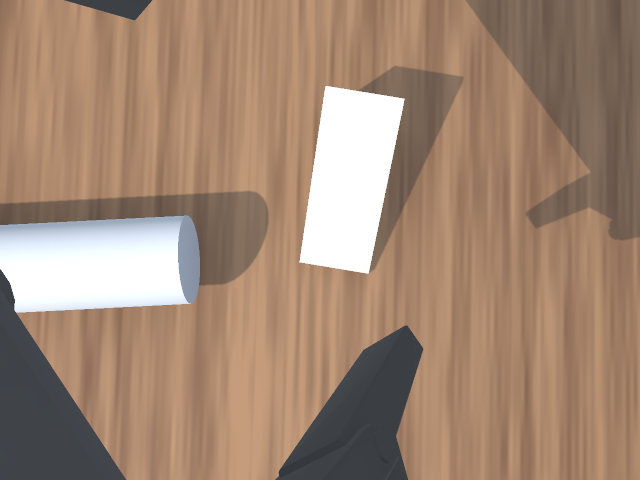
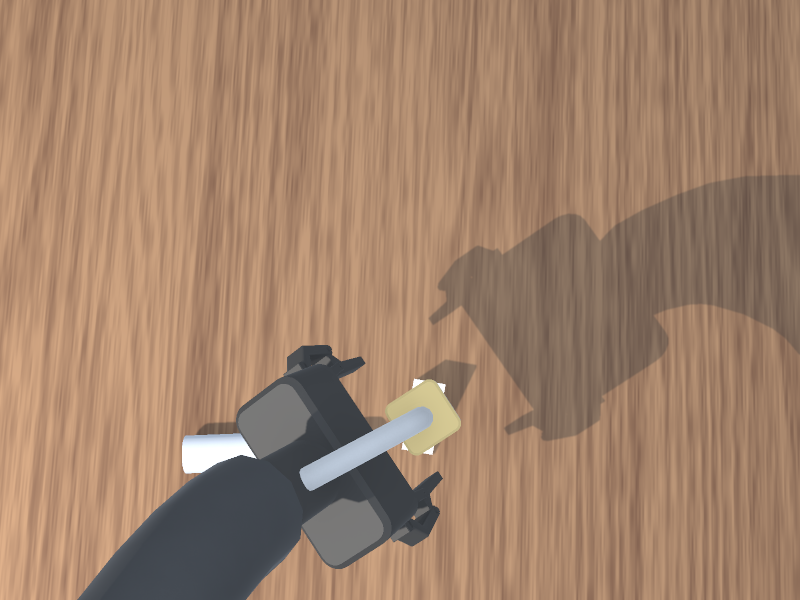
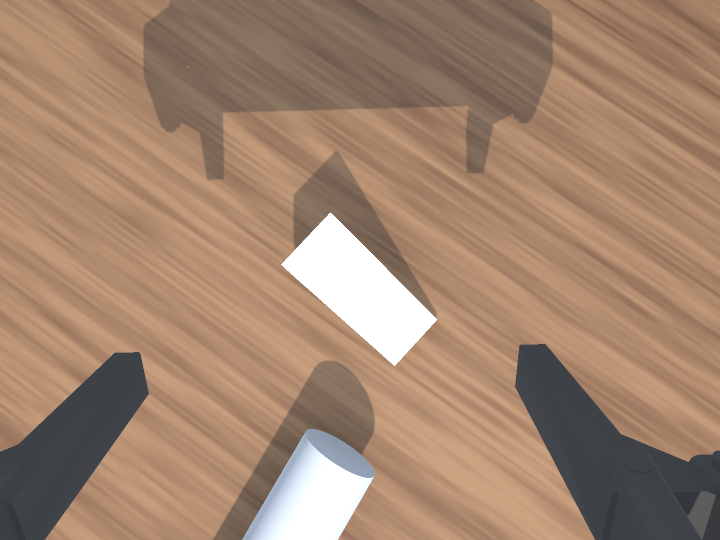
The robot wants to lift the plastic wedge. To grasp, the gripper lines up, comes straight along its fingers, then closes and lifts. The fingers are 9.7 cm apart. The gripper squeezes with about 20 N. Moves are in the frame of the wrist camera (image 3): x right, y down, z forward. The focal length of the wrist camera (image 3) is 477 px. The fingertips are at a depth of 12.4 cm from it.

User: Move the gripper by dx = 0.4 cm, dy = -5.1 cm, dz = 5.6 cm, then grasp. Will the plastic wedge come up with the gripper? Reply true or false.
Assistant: false

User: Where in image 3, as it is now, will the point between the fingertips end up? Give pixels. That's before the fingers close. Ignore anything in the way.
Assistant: (349, 204)

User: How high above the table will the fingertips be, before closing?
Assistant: 2.3 cm

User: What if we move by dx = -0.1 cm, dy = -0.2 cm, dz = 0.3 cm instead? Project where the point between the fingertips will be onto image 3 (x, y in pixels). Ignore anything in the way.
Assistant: (327, 361)

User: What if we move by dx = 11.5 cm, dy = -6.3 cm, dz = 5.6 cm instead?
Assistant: (644, 173)

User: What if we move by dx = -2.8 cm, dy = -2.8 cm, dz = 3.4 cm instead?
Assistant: (253, 263)

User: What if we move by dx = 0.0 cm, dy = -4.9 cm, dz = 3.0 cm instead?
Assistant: (335, 200)

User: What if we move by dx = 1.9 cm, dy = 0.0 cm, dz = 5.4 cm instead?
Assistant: (389, 339)

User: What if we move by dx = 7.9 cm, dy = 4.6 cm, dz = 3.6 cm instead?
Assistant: (572, 484)

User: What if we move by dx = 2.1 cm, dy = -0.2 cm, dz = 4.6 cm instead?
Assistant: (397, 338)
